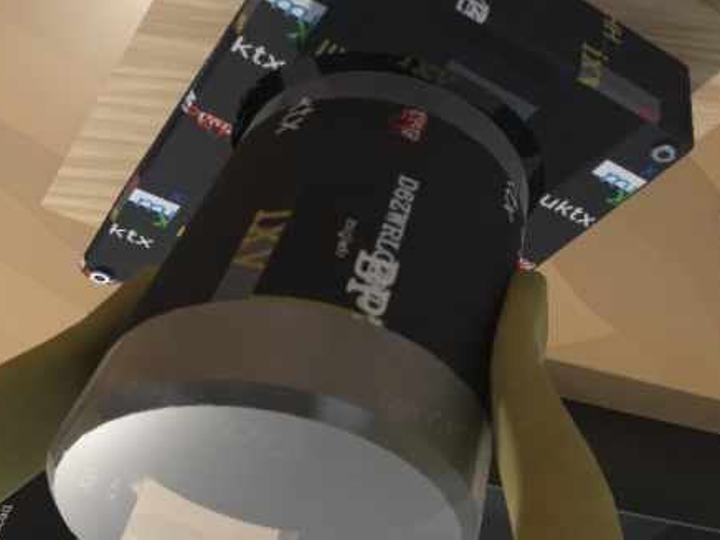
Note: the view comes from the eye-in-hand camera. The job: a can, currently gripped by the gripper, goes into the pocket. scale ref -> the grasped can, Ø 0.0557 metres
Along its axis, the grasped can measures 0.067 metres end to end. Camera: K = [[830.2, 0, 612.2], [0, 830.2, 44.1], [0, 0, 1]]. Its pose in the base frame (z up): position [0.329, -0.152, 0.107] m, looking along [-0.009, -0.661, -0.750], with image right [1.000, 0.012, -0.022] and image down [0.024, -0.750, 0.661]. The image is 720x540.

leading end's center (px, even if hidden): (388, 181)
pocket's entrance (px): (390, 166)
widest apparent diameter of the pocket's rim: 317 px
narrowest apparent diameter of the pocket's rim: 197 px
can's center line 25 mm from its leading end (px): (353, 279)
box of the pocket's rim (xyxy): [230, 51, 544, 256]
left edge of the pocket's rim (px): (230, 128)
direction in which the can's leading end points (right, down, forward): [0.02, -0.53, 0.85]
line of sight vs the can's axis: 44 degrees
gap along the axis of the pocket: 4 mm
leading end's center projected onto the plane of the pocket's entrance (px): (393, 165)
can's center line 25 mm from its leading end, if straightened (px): (356, 293)
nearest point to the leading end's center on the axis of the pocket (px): (385, 182)
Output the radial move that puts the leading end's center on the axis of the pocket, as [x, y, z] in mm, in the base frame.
[-0.6, -0.4, 0.0]
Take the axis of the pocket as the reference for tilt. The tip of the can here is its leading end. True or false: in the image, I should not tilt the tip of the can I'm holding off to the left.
False
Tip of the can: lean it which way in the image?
Left
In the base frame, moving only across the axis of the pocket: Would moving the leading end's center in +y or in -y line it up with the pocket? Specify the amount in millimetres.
0 mm
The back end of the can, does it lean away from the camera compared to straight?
No
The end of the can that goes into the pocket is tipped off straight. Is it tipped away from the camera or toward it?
away
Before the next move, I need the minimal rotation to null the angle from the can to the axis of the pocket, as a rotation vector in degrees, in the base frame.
[9, 0, 0]
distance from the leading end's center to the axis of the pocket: 1 mm
